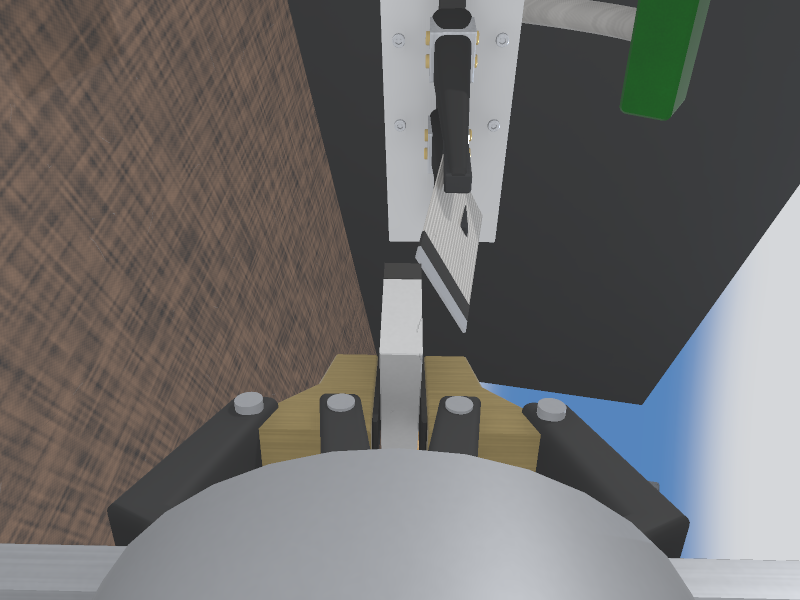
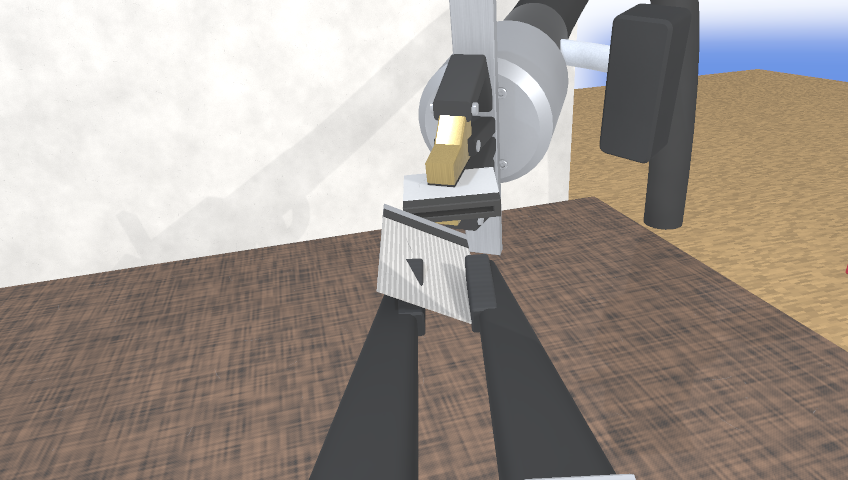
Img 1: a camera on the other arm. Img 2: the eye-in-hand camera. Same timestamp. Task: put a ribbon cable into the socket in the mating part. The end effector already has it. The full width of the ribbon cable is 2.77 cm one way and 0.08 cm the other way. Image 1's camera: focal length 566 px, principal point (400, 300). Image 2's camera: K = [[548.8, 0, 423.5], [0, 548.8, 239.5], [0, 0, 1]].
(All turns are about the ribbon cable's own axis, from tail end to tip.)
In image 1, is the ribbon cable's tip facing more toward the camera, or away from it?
Toward
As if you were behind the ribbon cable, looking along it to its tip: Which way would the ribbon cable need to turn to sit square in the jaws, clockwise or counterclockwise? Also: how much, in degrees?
27° counterclockwise
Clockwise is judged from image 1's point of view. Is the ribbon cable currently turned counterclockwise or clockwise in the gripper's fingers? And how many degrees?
27° counterclockwise
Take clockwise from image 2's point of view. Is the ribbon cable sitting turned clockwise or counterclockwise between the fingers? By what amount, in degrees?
27° clockwise
